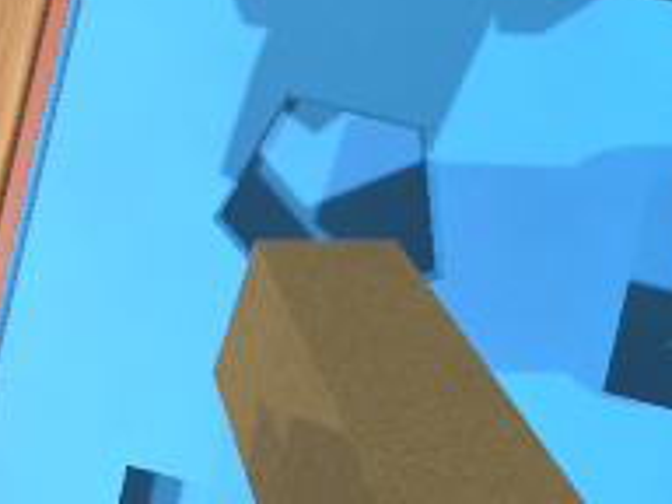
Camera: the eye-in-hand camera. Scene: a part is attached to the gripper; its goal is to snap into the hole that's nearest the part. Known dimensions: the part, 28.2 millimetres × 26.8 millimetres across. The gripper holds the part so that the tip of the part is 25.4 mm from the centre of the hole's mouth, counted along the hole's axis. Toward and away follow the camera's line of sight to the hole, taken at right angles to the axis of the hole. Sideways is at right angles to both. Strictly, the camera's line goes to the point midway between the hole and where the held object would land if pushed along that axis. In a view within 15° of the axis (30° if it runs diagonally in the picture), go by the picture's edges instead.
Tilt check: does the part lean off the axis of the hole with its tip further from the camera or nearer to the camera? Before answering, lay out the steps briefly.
If it were straight, the part would be seen about 29° from end-on
It's seen about 30° from end-on
Its tail end leans 30 - 29 = 1° further from the camera, so its tip points nearer to the camera
Final answer: Nearer
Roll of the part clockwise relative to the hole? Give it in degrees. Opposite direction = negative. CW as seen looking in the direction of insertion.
-13
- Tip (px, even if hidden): (323, 331)
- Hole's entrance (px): (337, 209)
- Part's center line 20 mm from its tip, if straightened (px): (365, 423)
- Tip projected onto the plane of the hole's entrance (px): (282, 242)
